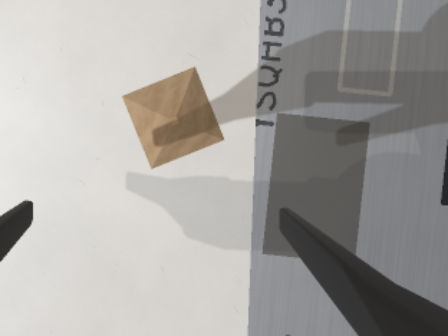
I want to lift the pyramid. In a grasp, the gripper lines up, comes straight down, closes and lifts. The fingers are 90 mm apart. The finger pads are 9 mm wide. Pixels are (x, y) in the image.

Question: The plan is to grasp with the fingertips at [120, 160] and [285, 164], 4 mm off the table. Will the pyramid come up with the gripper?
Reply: No
